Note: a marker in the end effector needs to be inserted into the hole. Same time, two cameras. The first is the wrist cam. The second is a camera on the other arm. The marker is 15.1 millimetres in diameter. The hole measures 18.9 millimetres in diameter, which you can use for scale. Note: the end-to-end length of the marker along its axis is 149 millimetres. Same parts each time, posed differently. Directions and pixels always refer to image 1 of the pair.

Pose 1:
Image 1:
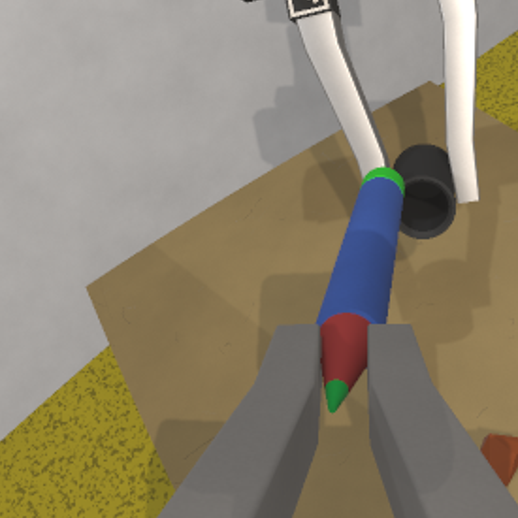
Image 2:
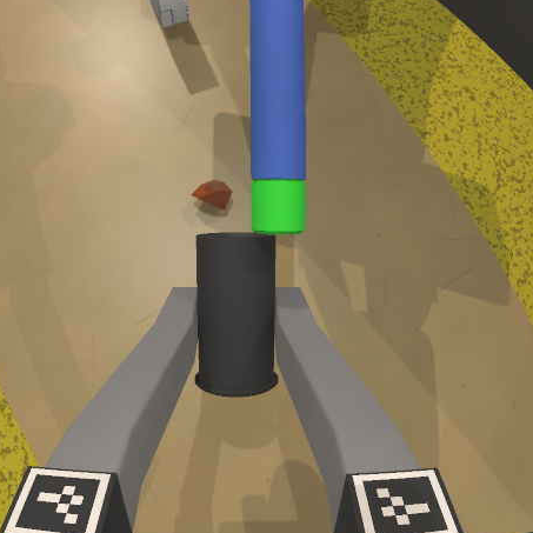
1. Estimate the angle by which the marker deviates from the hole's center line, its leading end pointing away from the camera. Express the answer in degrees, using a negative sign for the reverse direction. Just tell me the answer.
0

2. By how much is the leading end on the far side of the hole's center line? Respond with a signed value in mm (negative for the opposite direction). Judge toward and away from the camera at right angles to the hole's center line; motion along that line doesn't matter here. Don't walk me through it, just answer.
-6.2
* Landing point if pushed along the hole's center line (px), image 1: [383, 185]

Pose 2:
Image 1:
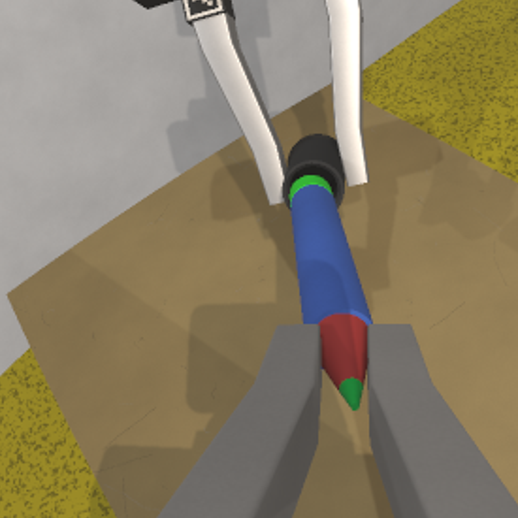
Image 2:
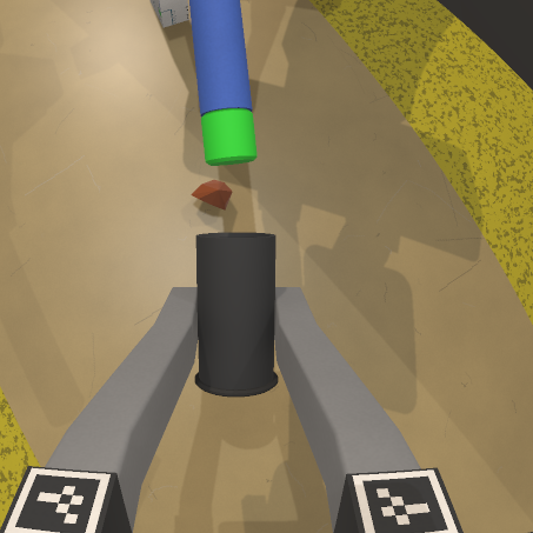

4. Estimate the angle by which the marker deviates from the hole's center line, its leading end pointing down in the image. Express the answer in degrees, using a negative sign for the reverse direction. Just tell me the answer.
0

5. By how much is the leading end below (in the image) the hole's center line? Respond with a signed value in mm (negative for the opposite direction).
-4.1
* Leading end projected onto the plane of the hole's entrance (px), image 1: [313, 180]

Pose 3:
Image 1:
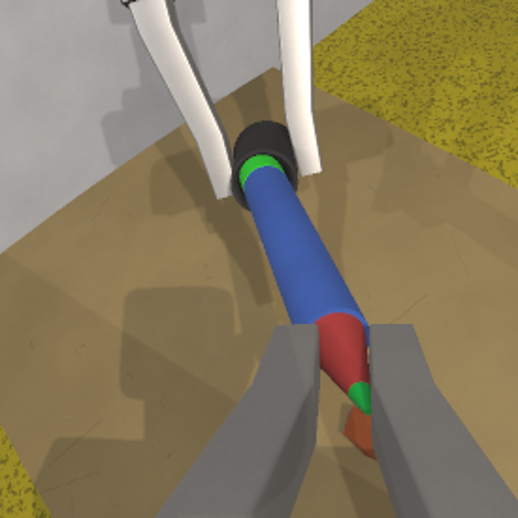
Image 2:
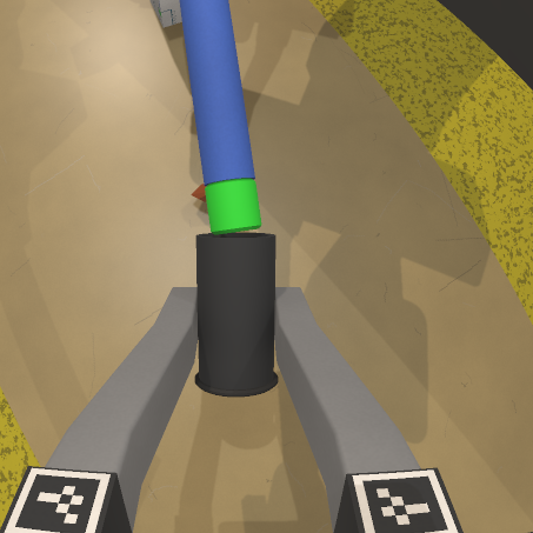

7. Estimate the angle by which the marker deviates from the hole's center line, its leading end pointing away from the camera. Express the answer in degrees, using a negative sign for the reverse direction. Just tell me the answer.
-1

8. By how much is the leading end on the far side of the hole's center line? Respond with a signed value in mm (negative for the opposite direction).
-2.9
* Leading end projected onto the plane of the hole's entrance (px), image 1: [260, 174]

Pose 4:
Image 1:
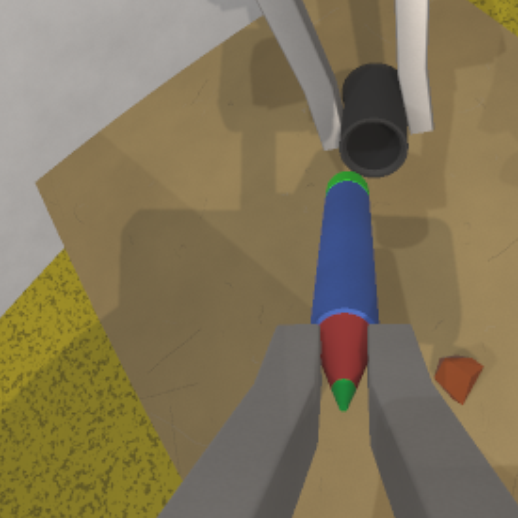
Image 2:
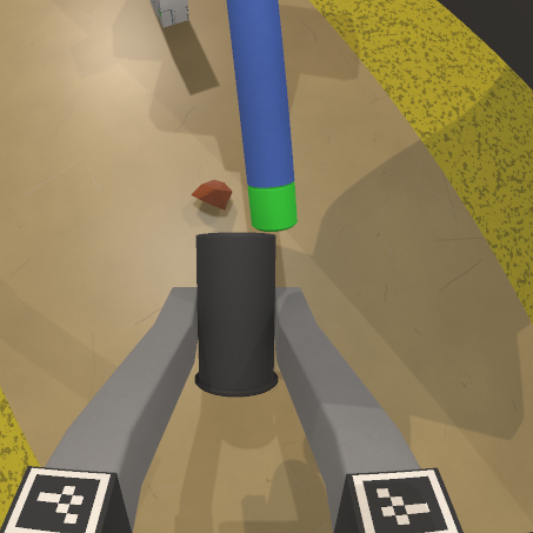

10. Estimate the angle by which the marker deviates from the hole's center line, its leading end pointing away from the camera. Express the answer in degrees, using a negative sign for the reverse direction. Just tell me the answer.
17

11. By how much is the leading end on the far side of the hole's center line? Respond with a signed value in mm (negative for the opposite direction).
16.6
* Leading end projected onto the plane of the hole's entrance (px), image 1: [347, 187]

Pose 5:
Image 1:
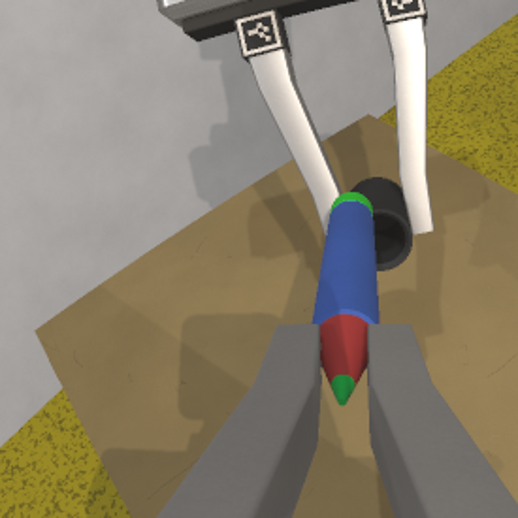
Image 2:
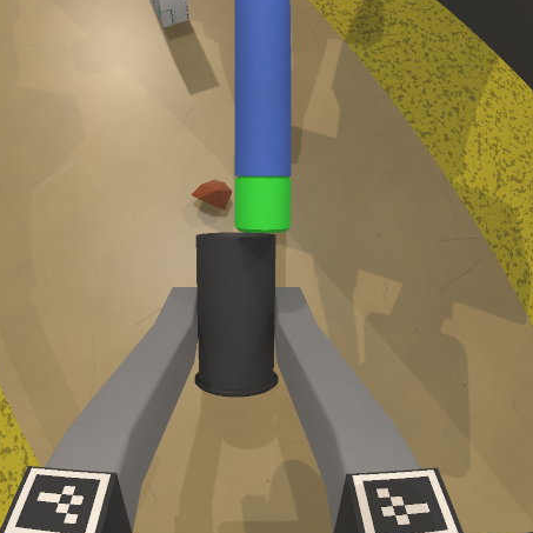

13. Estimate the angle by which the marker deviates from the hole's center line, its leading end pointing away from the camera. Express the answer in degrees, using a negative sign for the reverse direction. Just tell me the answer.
2

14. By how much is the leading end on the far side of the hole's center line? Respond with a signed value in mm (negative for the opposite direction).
-12.0
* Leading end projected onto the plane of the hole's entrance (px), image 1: [351, 210]

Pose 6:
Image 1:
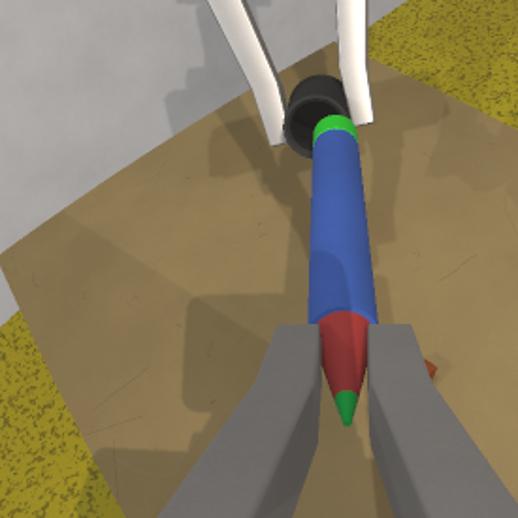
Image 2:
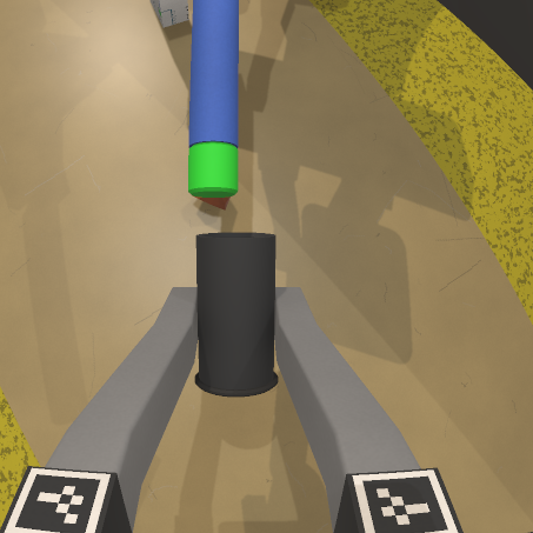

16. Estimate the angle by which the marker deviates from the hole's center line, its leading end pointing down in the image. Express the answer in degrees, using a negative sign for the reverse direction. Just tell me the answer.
-8

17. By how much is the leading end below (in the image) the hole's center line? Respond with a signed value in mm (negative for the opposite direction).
0.3
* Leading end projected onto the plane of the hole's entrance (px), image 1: [336, 127]
